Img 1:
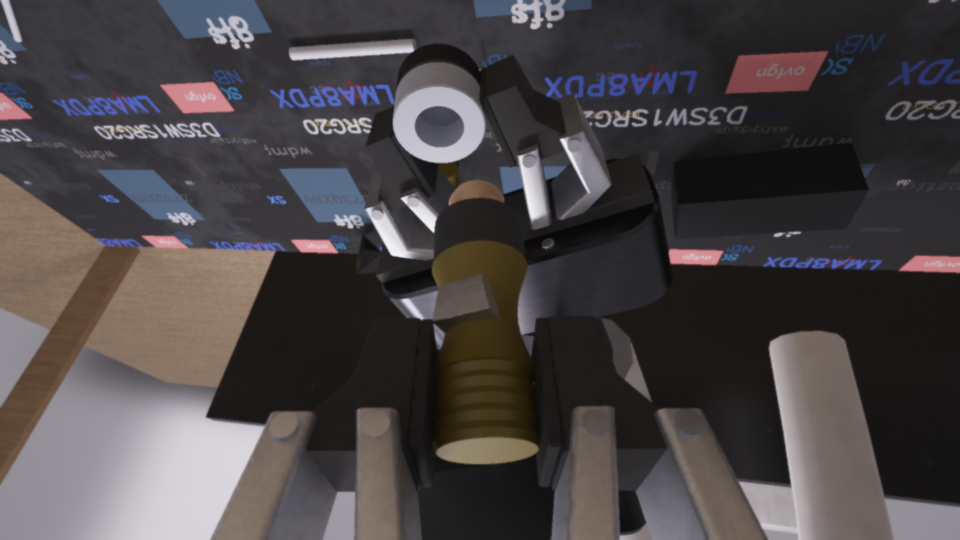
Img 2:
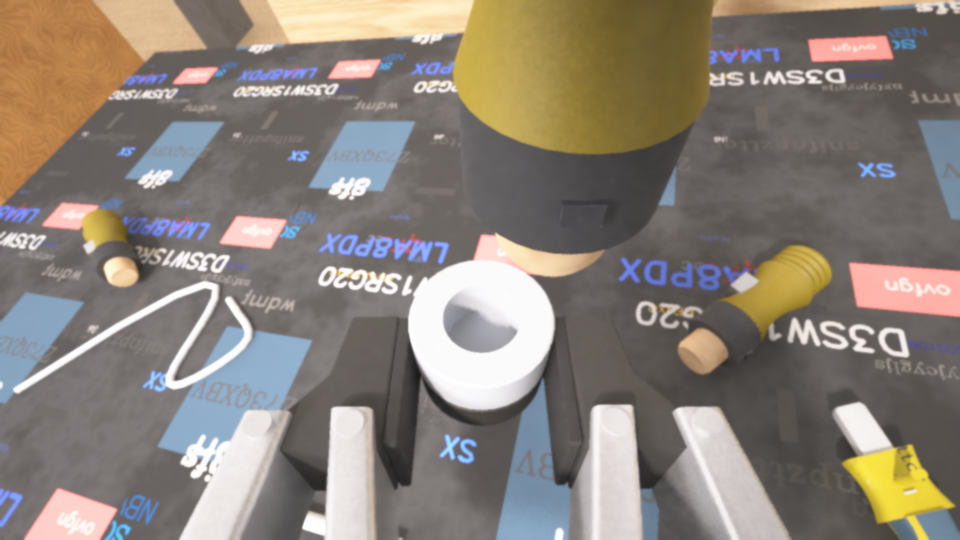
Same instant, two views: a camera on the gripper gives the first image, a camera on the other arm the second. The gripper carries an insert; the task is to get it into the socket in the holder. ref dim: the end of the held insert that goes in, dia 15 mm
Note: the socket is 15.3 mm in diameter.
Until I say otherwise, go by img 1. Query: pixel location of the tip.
(476, 197)

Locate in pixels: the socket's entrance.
(439, 127)

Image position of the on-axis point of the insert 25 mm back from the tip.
(479, 272)

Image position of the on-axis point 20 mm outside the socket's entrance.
(438, 172)

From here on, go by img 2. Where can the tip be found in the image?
(549, 236)

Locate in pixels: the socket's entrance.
(481, 317)

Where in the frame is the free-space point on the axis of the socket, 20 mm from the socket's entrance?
(481, 254)

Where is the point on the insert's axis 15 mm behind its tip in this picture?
(564, 149)

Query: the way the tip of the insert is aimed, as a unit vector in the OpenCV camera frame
[0.02, 0.56, 0.83]

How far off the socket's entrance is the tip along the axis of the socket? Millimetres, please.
29.8 mm

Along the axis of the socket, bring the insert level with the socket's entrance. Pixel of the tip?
(531, 338)

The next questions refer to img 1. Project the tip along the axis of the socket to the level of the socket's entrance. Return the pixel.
(473, 128)
